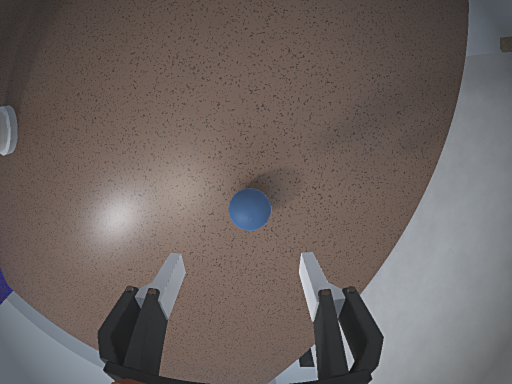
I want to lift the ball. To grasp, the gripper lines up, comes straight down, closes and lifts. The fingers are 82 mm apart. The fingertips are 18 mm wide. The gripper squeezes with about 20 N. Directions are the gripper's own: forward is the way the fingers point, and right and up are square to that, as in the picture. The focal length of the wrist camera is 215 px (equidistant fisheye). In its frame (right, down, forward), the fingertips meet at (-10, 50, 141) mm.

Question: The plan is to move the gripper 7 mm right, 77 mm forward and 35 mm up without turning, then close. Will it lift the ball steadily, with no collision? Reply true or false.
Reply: false

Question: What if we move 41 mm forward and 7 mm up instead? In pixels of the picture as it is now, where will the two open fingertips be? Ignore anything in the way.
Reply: (195, 227) and (291, 226)

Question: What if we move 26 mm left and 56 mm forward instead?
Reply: (174, 225) and (260, 225)

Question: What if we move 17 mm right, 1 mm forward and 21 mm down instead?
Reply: (210, 285) and (318, 281)

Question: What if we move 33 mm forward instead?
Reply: (194, 239) and (292, 238)
